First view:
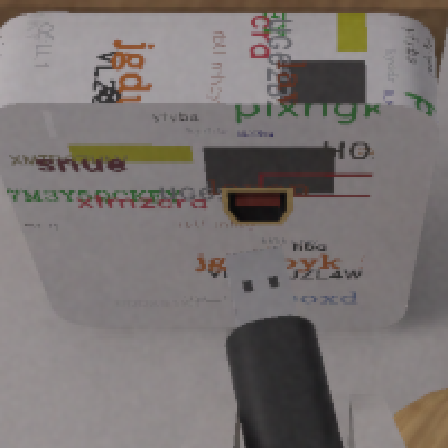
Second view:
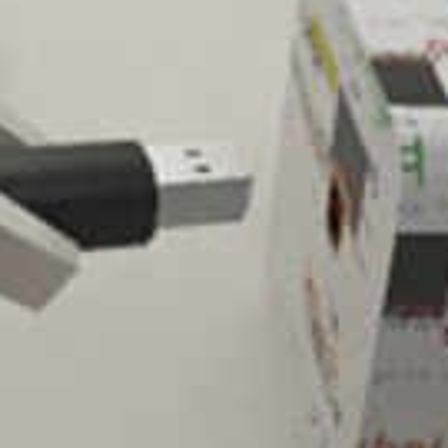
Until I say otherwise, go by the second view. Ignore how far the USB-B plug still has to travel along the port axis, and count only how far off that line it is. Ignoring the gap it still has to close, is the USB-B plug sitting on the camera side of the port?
Yes
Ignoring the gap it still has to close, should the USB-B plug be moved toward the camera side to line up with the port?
No
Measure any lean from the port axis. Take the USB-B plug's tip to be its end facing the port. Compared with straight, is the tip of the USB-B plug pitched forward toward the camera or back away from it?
The tip is pitched back away from the camera.
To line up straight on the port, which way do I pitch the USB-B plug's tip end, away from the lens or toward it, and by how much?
Toward the lens, 10.8°
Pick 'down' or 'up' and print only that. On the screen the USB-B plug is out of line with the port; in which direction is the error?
up
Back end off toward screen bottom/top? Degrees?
Toward screen bottom, 5.3°
